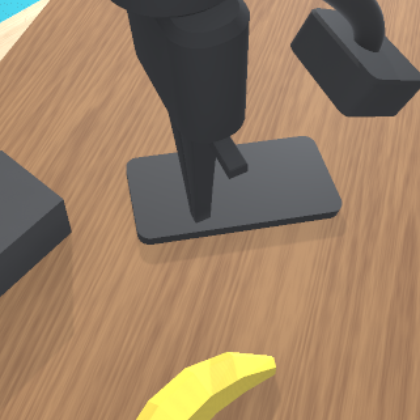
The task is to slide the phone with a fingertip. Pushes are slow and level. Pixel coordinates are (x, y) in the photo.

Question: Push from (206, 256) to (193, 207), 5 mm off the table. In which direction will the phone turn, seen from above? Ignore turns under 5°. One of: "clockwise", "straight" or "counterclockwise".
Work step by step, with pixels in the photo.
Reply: In the photo, it goes mostly up.
The center of mass is at (230, 187).
The push's line passes left of the center of mass.
Pushing up, left of the center of mass, turns it clockwise.
Answer: clockwise
